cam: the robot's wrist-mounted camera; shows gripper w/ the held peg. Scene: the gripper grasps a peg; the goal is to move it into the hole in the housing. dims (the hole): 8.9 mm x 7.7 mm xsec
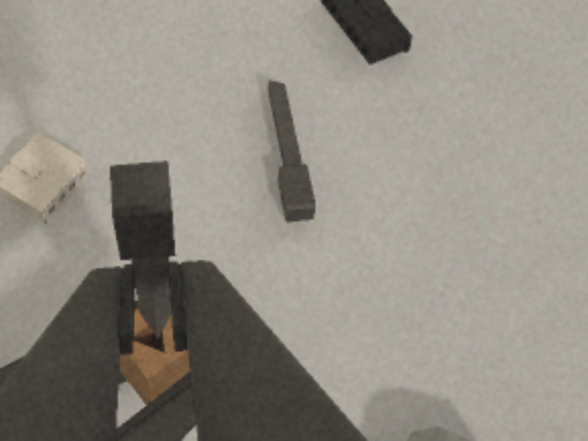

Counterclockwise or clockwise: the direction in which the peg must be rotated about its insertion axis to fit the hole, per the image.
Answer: counterclockwise
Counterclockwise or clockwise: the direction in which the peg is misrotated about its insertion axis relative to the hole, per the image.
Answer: clockwise
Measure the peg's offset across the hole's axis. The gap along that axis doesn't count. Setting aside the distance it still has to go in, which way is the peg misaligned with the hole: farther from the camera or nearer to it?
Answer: Farther
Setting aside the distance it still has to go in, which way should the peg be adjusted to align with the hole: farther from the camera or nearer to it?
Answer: Nearer
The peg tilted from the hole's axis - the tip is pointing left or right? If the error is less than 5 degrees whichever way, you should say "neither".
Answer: neither
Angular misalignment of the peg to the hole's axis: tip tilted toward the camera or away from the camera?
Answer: Toward
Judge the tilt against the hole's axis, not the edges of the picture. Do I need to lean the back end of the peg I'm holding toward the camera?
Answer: Yes.
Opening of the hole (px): (151, 336)
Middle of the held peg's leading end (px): (157, 321)
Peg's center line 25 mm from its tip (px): (151, 272)
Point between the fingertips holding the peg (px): (151, 272)
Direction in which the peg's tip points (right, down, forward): [0.11, 0.53, 0.84]
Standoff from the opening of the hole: 7.4 mm
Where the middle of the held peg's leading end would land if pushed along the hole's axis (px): (157, 332)
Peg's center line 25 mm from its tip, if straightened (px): (153, 276)
